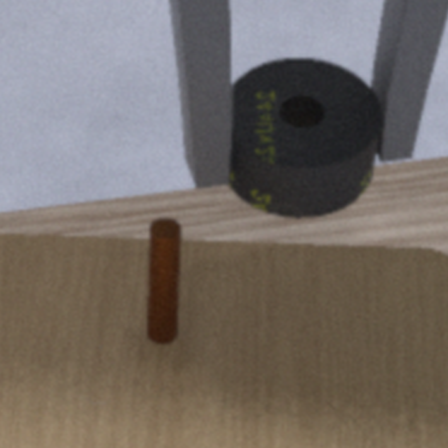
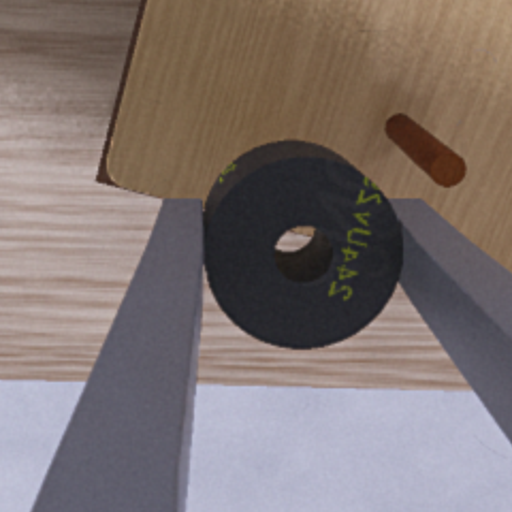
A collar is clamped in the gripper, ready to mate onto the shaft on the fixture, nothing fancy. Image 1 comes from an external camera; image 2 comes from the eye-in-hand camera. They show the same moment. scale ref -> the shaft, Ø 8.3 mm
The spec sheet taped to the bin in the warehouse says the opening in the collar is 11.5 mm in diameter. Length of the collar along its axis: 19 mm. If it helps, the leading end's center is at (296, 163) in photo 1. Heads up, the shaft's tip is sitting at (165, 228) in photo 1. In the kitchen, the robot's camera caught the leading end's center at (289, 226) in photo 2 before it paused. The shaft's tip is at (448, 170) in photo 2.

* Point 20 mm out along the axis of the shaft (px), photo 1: (167, 167)
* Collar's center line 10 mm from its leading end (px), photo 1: (299, 135)
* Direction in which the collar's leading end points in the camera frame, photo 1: [0.05, 0.63, 0.78]
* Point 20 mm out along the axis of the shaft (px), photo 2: (486, 203)
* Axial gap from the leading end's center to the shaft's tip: 5.7 mm
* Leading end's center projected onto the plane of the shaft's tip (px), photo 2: (285, 216)
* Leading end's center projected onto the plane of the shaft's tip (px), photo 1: (295, 179)
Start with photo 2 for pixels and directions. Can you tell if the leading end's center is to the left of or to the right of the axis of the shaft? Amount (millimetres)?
36.9 mm left
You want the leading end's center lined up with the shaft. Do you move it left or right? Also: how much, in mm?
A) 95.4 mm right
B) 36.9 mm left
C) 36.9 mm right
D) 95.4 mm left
C
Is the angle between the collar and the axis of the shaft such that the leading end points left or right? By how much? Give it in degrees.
1° left
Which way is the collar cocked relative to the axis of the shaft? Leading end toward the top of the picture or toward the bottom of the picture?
Down
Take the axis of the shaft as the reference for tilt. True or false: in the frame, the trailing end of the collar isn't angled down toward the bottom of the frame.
True
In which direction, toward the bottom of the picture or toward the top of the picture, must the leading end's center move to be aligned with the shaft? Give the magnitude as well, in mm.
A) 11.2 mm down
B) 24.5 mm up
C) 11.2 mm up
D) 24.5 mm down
C
